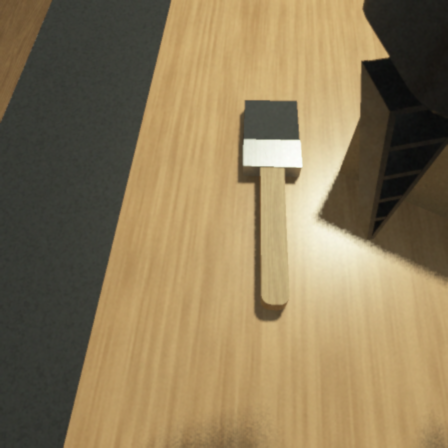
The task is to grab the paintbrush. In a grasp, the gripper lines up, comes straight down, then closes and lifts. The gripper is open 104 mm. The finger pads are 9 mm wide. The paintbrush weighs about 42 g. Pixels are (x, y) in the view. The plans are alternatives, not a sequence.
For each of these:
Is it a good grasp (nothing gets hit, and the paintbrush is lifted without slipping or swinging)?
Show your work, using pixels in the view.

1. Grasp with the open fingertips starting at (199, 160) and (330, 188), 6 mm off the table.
Way in: clear.
The fingers overlap it by 7 mm from their tips.
Width at the pads: 34 mm
Once gripped, the pads press on it about 15° from head-on.
Weight: about 42 g
Center of mass: (271, 172), 6 mm horizontally from the middle of where it's gripped
The pads can hold that.
Answer: Yes

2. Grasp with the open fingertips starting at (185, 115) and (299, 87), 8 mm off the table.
Way in: clear.
The fingers overlap it by 4 mm from their tips.
They meet a corner or a slope.
That's too steep for friction to hold.
Answer: No

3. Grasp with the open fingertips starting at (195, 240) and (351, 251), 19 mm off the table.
Way in: clear.
Between the pads: nothing. They close 7 mm short of it.
Answer: No

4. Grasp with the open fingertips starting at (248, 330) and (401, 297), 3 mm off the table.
Way in: clear.
Between the pads: nothing. They close 5 mm to the side of it.
Answer: No
